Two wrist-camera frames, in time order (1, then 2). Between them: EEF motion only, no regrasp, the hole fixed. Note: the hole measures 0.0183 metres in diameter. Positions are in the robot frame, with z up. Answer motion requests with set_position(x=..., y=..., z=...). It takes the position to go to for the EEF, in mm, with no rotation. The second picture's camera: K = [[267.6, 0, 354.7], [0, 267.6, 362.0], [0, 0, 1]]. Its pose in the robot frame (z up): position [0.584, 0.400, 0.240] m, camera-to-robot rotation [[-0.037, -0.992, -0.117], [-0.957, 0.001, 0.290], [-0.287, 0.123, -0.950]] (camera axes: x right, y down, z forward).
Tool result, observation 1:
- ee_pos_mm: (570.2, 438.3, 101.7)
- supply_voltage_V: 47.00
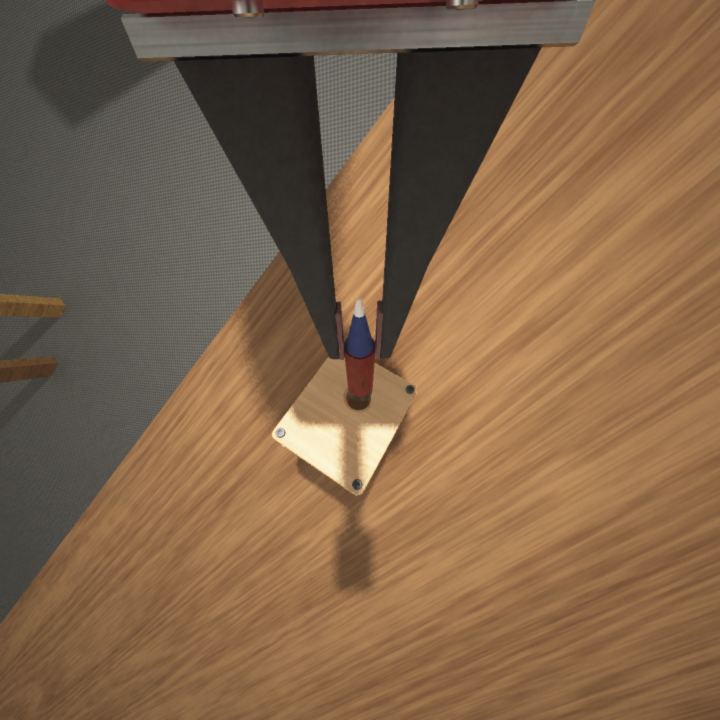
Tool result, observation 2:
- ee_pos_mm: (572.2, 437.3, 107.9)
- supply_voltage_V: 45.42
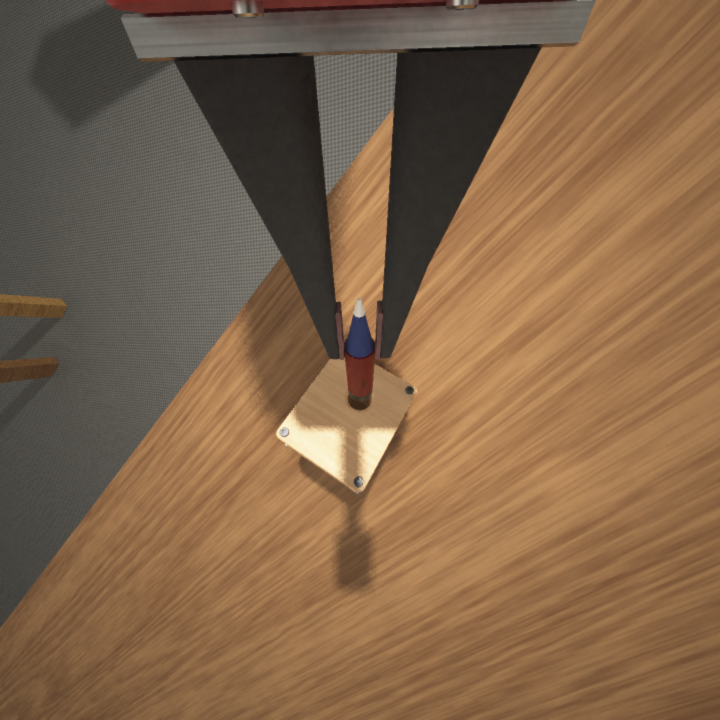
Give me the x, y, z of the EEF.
(572.2, 437.3, 107.9)
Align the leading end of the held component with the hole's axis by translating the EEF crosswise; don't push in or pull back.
set_position(x=574.0, y=436.8, z=106.5)
